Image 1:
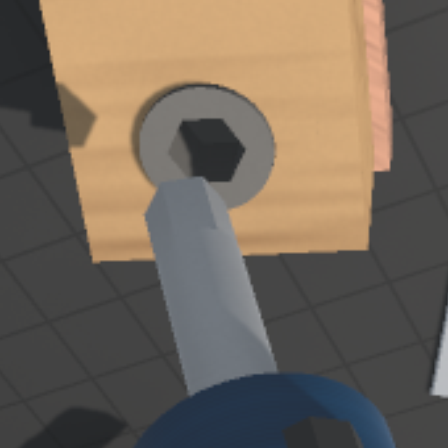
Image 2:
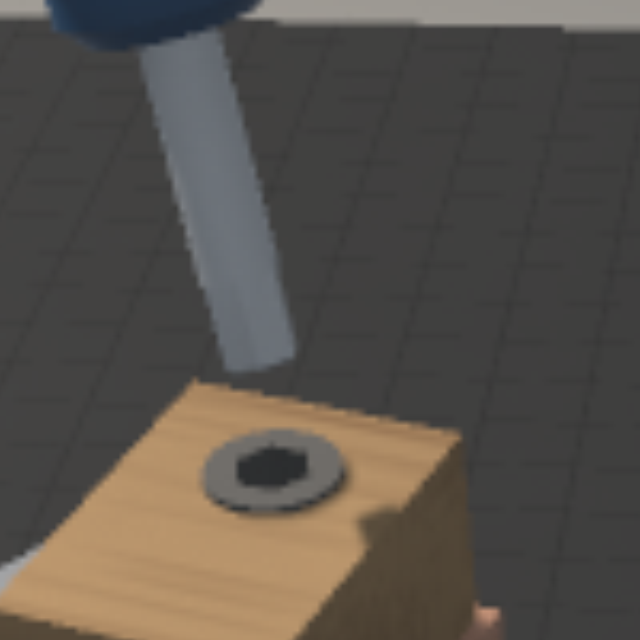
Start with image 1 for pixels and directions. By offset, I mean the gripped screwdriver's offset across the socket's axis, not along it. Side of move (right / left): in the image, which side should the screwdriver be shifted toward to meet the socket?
Right
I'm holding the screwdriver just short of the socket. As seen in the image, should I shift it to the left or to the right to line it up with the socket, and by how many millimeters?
To the right, 0.9 mm
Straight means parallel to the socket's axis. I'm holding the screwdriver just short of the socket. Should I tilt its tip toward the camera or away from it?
Away from the camera.
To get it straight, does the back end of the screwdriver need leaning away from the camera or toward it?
Toward the camera
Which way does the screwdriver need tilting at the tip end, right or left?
Right
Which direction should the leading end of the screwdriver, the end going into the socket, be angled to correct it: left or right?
right
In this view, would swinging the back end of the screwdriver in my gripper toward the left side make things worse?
No
